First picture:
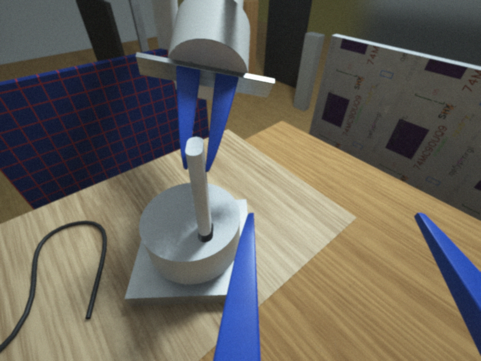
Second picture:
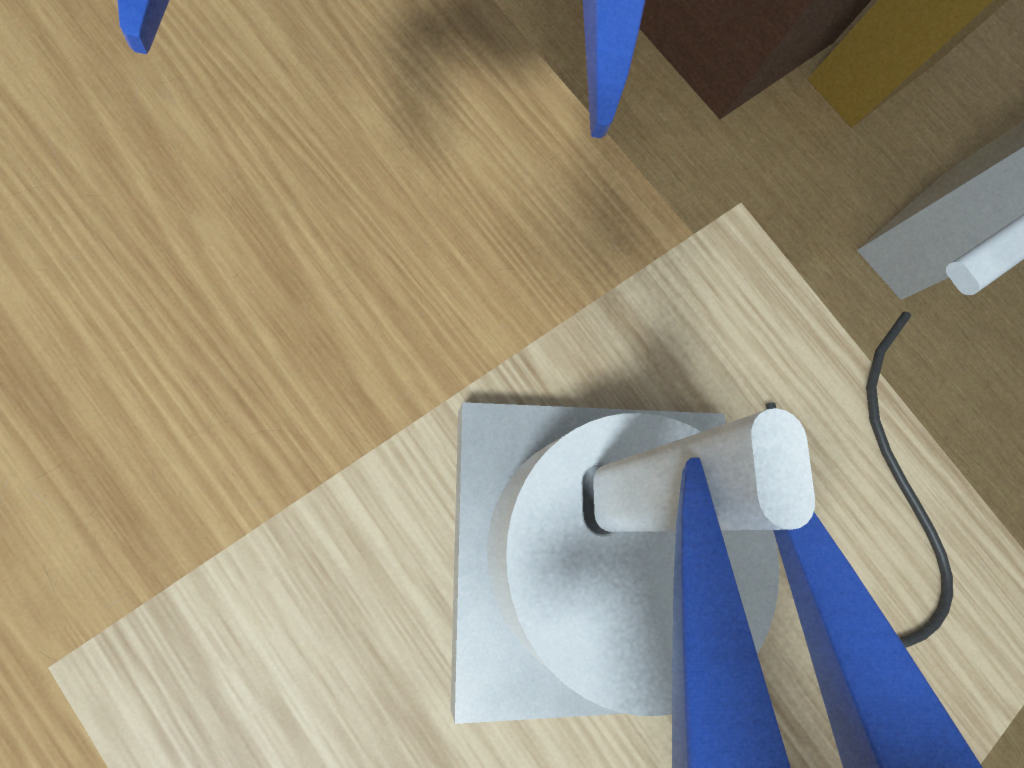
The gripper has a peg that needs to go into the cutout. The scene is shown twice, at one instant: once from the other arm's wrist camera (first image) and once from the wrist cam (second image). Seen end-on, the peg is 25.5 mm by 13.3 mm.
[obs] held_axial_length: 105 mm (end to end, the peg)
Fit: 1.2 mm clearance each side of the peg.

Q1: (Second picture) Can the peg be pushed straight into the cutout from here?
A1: Yes. It's lined up and straight, so push it straight in.
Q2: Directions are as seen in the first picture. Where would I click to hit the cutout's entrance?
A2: (205, 231)
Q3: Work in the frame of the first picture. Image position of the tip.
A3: (205, 225)
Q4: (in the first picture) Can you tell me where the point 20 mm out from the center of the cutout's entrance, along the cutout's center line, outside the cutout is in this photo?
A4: (204, 219)
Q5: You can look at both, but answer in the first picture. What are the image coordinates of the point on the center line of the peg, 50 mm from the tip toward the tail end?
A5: (200, 193)
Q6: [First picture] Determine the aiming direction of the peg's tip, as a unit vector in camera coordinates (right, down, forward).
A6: [-0.02, 0.73, 0.68]
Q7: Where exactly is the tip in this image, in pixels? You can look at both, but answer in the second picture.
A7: (610, 497)
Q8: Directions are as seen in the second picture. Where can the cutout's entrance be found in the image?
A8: (602, 498)
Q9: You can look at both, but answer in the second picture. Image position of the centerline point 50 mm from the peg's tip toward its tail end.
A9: (668, 487)
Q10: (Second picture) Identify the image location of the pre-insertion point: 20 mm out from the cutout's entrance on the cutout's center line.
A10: (620, 495)
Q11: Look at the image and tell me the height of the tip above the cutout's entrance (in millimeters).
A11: 9.6 mm
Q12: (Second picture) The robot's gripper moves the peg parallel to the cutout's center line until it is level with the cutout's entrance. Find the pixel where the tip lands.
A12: (602, 499)
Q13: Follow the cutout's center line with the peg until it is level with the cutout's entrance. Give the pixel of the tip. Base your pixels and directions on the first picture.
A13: (205, 231)
